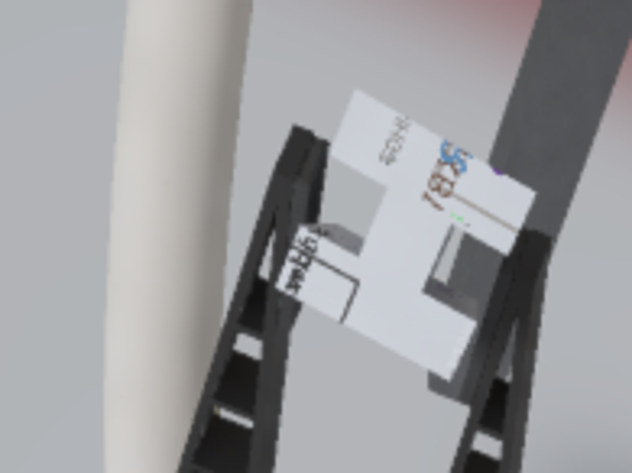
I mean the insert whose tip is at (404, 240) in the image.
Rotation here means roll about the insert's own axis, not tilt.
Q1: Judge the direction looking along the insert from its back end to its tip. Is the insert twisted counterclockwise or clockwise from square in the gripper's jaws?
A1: counterclockwise
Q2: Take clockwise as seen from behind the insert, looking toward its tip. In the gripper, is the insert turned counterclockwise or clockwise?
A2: counterclockwise
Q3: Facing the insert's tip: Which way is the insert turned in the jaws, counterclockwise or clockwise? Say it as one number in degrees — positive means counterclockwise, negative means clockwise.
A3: -6
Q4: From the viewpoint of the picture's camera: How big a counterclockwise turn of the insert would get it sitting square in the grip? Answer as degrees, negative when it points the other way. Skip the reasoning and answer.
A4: 6
